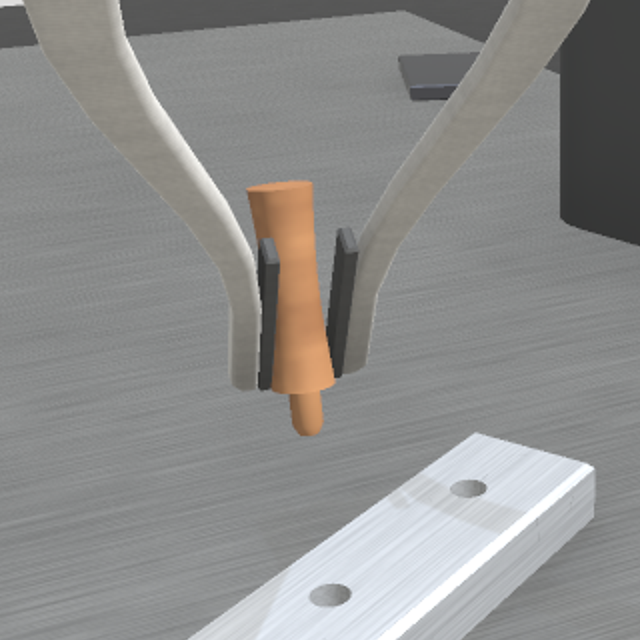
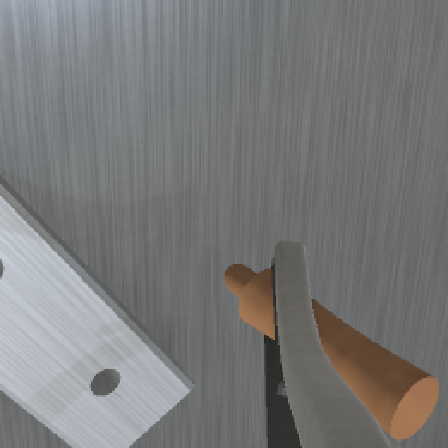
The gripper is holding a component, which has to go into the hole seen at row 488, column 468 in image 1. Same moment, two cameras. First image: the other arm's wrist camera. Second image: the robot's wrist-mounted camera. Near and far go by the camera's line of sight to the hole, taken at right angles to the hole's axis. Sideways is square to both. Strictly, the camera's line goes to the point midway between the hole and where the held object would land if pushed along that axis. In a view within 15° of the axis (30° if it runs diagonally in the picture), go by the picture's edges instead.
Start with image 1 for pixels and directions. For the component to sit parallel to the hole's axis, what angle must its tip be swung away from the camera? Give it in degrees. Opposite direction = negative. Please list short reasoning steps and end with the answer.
If it were straight, the component would be seen about 63° from end-on
It's seen about 73° from end-on
Its back end leans 73 - 63 = 10° farther from the camera, so its tip points closer to the camera
Answer: 10
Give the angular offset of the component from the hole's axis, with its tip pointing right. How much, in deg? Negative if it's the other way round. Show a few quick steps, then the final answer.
Tip at (309, 432)
30 mm back along its center line: (284, 226)
If it were straight, that would be at (293, 234)
The difference has a component of 10.3 px left
At about 7.43 px/mm, that's 10.3 / 7.43 = 1.4 mm
Its back end leans asin(1.4 / 30) = 3° that way, so its tip points right
Answer: 3
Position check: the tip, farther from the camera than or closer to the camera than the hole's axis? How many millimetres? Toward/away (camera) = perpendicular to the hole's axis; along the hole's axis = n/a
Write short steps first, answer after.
Image 1: tip at (309, 432), hole at (468, 488)
Image 2: tip at (231, 273), hole at (105, 382)
Let g be the gap along the axis, d the offset away from image 1's camera, and s the offset to the right in image 1
s ≈ -21.7 mm
In image 1 it looks 8.7 mm out along the axis: 0.87 g + 0.49 d + 0.03 s = 8.7
In image 2 it looks 24.6 mm across the axis (right is positive): 0.76 d - 0.64 s = 24.6
Solving: g = 2.8 mm, d = 14.1 mm
Answer: 14.1 mm farther
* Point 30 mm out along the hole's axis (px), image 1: (462, 283)
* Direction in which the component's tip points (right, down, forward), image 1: [0.08, 0.97, 0.25]
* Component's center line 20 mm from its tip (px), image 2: (324, 341)
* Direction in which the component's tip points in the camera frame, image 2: [-0.60, -0.35, 0.72]
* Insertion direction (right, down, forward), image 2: [-0.45, -0.38, 0.81]
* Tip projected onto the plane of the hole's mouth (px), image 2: (221, 263)
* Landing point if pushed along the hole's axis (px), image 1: (310, 451)
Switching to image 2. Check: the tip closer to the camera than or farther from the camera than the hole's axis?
Closer
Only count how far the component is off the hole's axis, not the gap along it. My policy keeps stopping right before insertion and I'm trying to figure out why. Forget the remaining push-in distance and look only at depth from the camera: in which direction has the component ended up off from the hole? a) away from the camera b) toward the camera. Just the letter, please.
b
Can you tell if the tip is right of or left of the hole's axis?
Right
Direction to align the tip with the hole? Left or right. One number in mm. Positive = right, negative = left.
-25.4
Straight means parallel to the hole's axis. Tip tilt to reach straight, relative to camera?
5° away from the camera.
